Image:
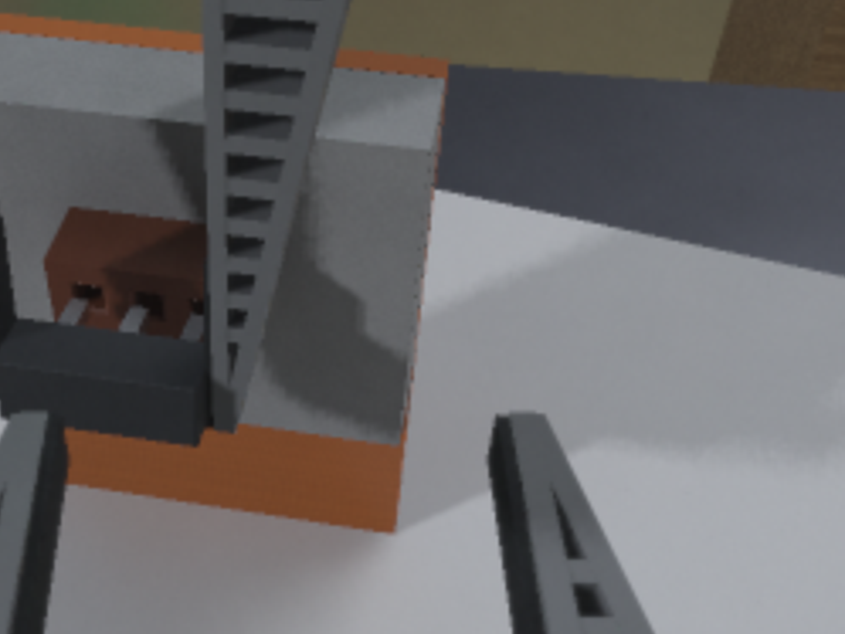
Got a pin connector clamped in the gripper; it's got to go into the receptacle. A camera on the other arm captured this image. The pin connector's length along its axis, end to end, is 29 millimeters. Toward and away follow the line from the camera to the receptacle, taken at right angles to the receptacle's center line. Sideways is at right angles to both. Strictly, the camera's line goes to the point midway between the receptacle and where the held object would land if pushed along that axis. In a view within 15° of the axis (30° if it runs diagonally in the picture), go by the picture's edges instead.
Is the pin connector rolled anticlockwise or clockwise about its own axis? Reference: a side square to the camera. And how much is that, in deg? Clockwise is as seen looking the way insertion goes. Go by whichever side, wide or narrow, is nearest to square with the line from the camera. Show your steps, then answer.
Across its leading end, its midline runs from (72,306) to (209,324)
Square to the camera, that would run from (75,282) to (203,347)
So it's rolled about 24° anticlockwise
Answer: anticlockwise, 24°
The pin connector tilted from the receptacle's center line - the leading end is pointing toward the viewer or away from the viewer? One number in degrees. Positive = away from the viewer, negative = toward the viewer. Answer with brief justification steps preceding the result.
If it were straight, the pin connector would be seen about 46° from end-on
It's seen about 38° from end-on
Its back end leans 46 - 38 = 8° toward the viewer, so its leading end points away from the viewer
Answer: 8
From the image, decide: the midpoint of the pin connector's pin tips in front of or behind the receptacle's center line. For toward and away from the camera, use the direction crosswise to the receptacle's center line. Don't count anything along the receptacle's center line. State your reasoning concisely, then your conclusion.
Leading end at (140,315), receptacle at (147,306)
Gap along the axis ≈ 5.5 mm
Pushed straight in, it lands at (147,296)
Its miss has a component of 9.2 px toward the viewer
Scale that way ≈ 3.59 px/mm
Offset = 9.2 / 3.59 = 2.6 mm
Answer: in front
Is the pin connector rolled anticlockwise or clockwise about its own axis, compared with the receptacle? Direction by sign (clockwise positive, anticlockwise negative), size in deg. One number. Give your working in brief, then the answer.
Across its leading end, its midline runs from (72,306) to (209,324)
Matched to the receptacle, that would run from (72,306) to (209,324)
So it's rolled about 0°
Answer: 0
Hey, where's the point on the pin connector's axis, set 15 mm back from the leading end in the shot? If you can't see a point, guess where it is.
(118,359)
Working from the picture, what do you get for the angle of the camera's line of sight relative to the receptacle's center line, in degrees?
45°
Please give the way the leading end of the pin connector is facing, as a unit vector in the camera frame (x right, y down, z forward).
[0.19, -0.64, 0.75]
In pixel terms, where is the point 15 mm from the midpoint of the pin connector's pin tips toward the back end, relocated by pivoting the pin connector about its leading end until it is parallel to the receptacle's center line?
(118,368)
